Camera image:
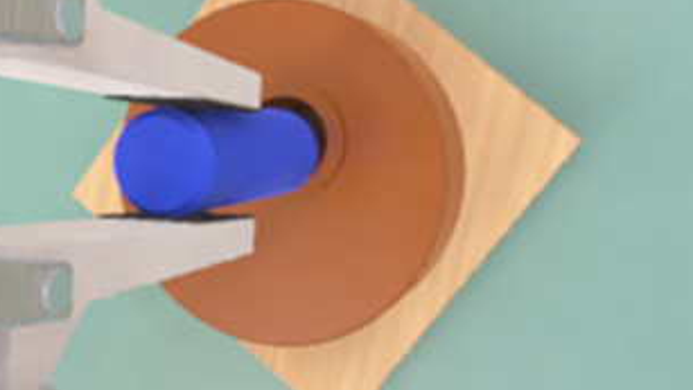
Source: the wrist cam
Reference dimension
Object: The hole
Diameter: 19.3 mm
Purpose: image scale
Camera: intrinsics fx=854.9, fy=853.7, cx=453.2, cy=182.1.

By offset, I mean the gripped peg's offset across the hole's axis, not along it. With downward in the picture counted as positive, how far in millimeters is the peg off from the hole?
+2.3 mm
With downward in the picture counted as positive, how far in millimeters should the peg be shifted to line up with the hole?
-2.3 mm
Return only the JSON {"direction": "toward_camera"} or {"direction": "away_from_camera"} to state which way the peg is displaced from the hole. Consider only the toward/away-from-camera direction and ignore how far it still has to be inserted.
{"direction": "away_from_camera"}
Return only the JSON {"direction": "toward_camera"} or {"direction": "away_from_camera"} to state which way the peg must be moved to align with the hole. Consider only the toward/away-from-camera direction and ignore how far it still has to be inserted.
{"direction": "toward_camera"}
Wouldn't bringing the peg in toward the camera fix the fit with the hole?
Yes
